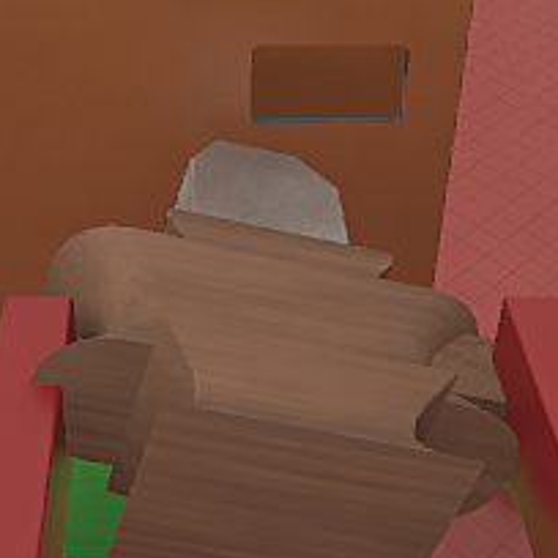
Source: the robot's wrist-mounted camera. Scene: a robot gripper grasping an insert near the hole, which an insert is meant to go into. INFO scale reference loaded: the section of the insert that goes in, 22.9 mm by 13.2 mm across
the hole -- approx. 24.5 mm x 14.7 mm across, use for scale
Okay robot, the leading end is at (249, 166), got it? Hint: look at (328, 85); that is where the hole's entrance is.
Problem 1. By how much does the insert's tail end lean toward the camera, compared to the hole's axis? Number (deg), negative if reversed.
0.0

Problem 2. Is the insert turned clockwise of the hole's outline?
Yes.

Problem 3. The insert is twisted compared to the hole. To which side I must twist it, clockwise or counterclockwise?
Counterclockwise

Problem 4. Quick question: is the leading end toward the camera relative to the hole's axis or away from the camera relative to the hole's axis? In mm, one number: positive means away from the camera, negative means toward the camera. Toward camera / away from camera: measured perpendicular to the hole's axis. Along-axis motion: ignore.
10.5

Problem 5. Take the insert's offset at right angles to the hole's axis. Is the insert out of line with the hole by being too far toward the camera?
No

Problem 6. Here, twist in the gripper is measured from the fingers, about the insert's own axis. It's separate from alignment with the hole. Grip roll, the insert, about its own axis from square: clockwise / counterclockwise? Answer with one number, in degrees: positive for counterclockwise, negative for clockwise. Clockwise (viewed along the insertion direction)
-14.9

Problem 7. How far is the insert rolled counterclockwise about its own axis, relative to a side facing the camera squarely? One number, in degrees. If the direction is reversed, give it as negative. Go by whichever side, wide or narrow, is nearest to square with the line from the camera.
-20.5

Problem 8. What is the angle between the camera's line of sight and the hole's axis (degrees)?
33.6 degrees

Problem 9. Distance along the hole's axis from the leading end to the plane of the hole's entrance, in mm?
4.2 mm

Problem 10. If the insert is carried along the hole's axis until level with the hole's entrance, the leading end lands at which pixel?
(248, 151)

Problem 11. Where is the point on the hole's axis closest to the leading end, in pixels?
(331, 100)
